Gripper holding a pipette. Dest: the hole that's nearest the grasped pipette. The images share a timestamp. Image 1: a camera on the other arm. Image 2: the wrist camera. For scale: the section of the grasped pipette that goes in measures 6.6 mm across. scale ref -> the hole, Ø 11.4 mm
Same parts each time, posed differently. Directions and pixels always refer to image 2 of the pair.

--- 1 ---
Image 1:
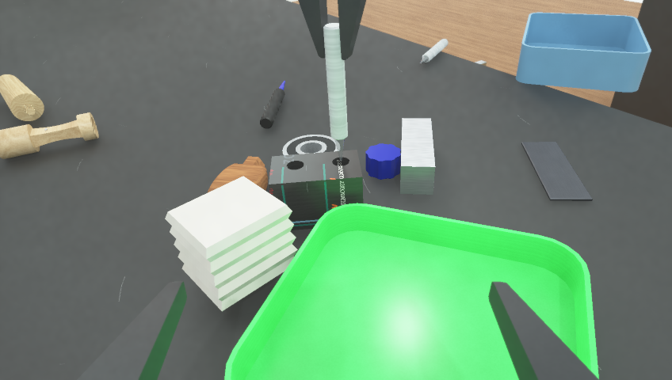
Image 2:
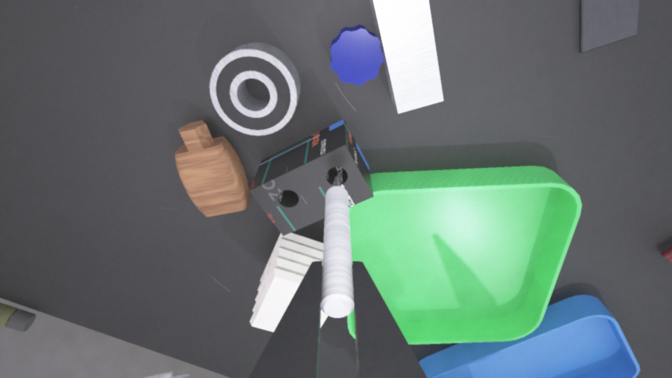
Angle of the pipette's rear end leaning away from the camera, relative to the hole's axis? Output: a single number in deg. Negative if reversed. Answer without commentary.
0
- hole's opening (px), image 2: [336, 176]

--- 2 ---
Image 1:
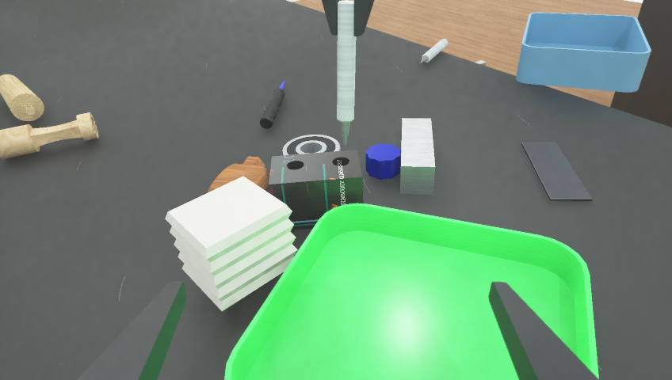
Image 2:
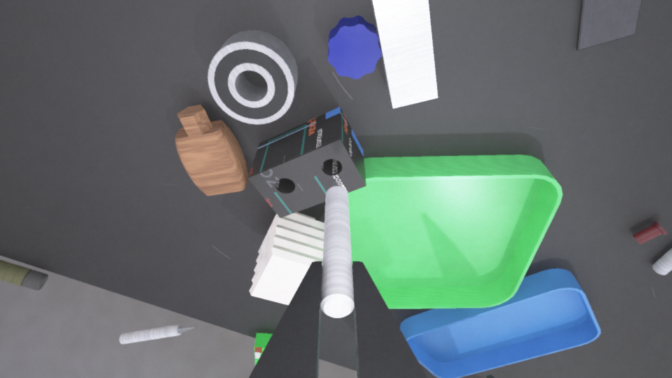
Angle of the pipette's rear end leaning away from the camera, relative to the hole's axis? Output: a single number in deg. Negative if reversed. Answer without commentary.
-8
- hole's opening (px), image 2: [331, 167]

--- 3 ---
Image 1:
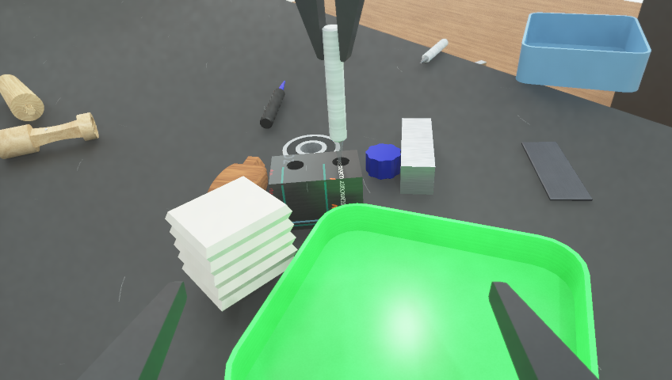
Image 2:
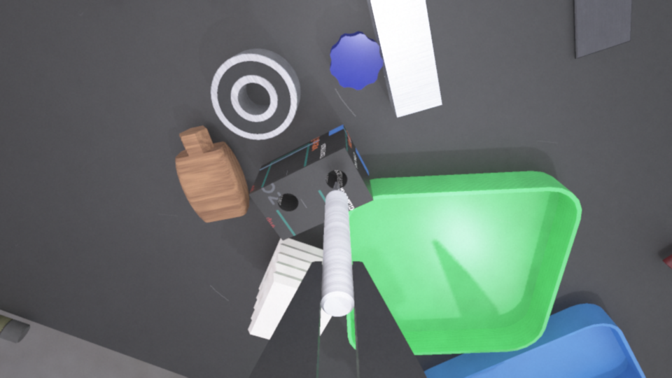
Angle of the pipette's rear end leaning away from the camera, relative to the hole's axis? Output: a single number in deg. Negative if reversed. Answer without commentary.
0
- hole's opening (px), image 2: [336, 179]
